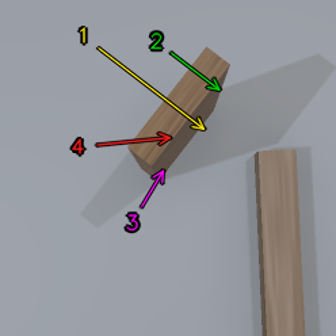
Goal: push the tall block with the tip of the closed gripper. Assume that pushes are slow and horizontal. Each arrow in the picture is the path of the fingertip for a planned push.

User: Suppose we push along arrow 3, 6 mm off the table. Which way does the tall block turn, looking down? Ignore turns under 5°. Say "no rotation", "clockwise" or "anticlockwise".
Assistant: no rotation
